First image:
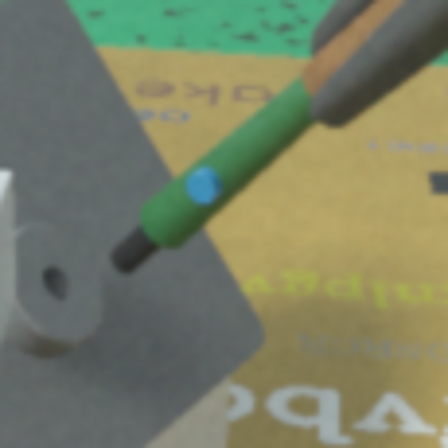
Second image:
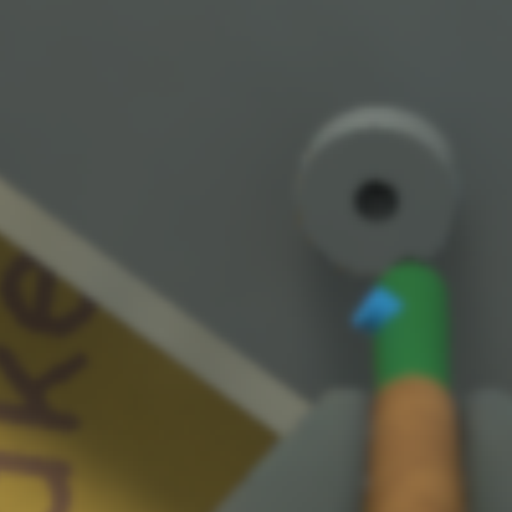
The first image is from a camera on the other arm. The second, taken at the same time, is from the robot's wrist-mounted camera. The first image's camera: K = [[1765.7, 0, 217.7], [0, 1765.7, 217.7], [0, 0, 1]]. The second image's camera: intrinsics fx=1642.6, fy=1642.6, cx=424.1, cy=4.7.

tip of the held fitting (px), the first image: (122, 261)
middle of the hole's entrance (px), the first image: (56, 282)
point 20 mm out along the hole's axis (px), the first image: (164, 220)
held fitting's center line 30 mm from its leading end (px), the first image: (266, 135)
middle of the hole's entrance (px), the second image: (376, 201)
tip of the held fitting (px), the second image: (409, 276)
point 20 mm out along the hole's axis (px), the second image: (359, 280)
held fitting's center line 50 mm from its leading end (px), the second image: (415, 466)
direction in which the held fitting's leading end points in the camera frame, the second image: [-0.02, -0.10, 1.00]
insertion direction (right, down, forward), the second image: [0.05, -0.24, 0.97]
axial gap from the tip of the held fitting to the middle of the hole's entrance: 5.9 mm
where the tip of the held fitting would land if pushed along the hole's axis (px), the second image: (413, 253)
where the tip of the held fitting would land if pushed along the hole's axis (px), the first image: (91, 278)
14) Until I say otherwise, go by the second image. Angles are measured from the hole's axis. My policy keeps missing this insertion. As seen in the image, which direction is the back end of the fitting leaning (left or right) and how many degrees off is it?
Right, 2 degrees
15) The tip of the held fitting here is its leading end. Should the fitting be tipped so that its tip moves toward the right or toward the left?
Its tip should move toward the right.
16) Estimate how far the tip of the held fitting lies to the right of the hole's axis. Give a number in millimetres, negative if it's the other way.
4.6
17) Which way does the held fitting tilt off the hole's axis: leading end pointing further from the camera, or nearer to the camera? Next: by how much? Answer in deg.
further, 9°
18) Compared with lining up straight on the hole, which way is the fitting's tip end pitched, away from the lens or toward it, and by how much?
Away from the lens, 9°
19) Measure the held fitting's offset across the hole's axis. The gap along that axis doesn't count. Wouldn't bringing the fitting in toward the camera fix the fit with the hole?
Yes
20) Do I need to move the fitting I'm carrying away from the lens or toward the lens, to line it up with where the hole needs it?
I need to move it toward the lens.
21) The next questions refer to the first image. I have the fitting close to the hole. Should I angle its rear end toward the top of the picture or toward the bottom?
Bottom
